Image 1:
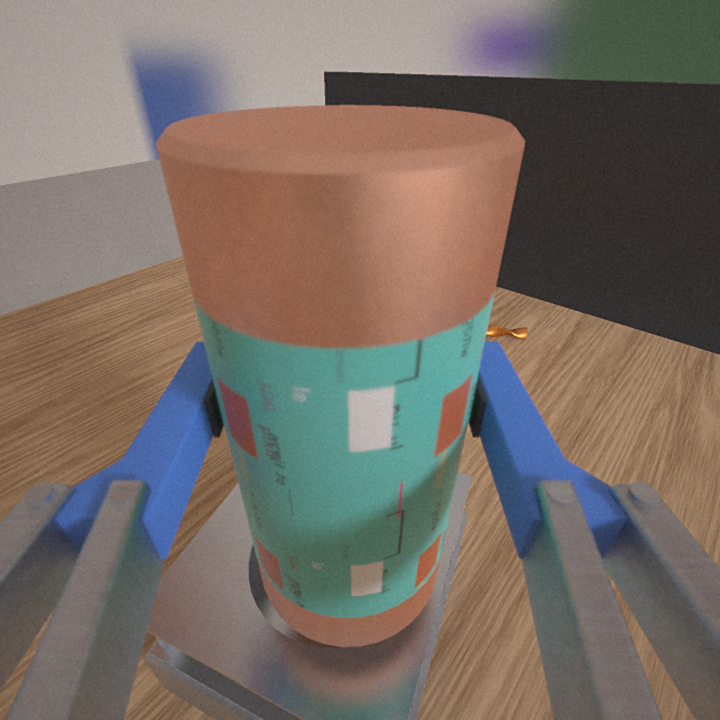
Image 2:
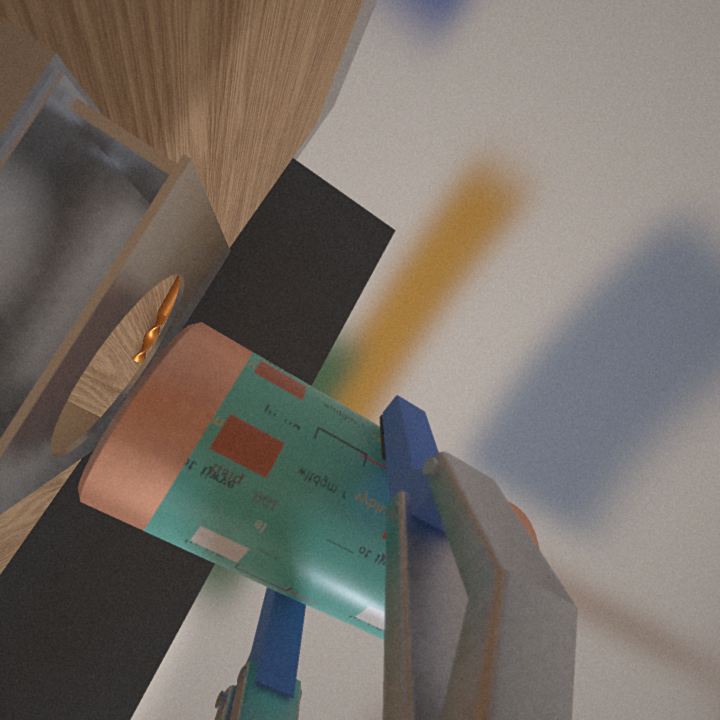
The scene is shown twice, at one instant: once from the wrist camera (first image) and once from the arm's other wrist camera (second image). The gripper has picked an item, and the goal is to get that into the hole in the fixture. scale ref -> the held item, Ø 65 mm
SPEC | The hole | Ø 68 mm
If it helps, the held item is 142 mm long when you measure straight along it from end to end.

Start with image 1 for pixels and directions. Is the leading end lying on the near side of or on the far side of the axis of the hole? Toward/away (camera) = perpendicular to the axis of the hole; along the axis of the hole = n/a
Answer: Near side
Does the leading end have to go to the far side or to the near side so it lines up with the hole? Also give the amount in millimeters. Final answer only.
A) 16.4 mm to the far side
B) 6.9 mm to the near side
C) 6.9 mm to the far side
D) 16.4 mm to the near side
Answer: C
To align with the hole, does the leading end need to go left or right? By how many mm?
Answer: Left, 6.0 mm
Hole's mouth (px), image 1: (334, 552)
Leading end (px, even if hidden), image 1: (349, 551)
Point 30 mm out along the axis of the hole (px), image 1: (331, 506)
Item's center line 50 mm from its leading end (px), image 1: (348, 460)
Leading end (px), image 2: (142, 404)
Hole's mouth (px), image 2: (126, 362)
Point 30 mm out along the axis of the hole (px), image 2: (208, 407)
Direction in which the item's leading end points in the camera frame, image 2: [-0.83, -0.51, -0.21]
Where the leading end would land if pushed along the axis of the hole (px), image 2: (108, 386)
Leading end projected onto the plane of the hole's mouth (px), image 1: (349, 568)
